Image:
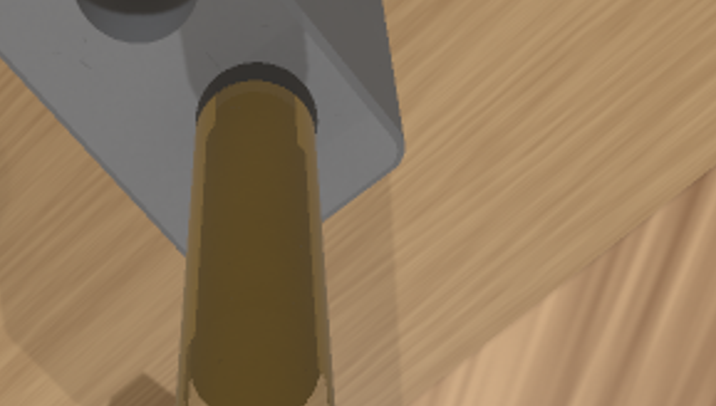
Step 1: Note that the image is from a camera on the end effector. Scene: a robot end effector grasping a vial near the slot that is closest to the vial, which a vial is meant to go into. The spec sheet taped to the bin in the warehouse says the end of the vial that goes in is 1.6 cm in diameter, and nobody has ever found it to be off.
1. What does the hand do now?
It's lined up and straight, so guide it straight in.
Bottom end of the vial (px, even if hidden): (255, 136)
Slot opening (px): (256, 121)
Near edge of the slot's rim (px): (258, 62)
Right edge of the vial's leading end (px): (309, 137)
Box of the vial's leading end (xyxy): [201, 83, 309, 186]
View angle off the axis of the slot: 22°
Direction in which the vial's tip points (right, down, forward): [0.00, -0.59, 0.81]
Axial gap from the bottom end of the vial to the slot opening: 0.47 cm
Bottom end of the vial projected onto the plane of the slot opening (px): (255, 122)
